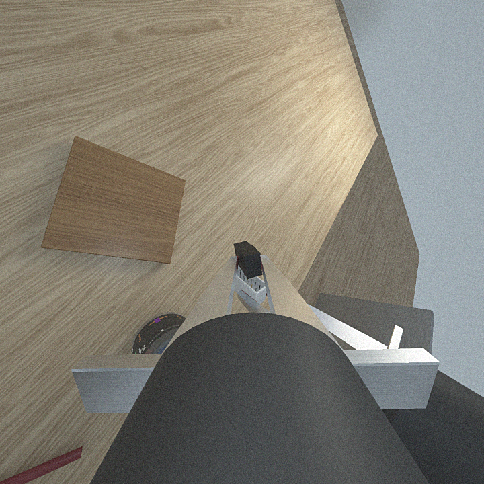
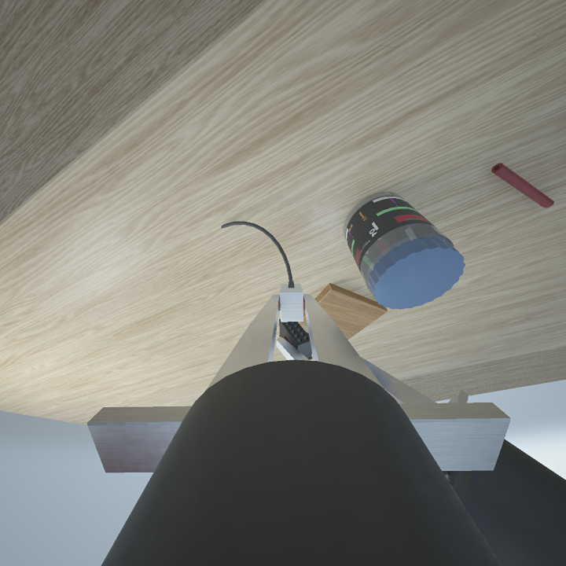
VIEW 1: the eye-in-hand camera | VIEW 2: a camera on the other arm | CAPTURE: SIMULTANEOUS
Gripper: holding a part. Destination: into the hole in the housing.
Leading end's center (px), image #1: (248, 268)
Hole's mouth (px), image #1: (248, 277)
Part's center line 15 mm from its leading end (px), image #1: (246, 255)
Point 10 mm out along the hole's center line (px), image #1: (249, 270)
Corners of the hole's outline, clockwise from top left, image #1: (231, 270), (240, 264), (266, 284), (256, 292)
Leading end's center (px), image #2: (294, 328)
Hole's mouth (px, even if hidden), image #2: (291, 313)
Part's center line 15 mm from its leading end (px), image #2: (294, 340)
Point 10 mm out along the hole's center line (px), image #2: (292, 324)
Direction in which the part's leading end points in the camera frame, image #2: [-0.02, -0.87, -0.50]
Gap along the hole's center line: 14.2 mm
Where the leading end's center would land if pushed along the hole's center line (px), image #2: (294, 313)
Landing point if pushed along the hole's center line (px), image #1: (247, 278)
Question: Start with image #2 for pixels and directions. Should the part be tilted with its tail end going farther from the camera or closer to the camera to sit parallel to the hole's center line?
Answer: Closer
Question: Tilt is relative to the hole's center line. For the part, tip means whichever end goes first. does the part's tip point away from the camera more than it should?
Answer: no
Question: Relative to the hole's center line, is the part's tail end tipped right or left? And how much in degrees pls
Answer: 1 degree left
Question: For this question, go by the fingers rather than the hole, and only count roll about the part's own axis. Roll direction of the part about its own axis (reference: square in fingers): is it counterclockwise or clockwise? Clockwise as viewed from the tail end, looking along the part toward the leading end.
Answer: Counterclockwise
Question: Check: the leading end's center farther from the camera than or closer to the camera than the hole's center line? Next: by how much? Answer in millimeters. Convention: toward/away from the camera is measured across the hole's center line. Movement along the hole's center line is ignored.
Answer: 0.3 mm closer
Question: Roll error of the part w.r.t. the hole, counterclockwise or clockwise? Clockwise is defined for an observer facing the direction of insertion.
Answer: Clockwise
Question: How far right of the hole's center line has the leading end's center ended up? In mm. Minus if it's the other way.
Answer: 2.2
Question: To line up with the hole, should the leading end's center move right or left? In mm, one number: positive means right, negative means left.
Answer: -2.2
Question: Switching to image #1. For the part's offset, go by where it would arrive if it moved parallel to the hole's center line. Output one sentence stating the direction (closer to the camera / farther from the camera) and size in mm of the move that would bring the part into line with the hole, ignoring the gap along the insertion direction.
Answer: Move it 1.9 mm farther from the camera.
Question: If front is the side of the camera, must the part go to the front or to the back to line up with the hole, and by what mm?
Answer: To the back, 1.9 mm.
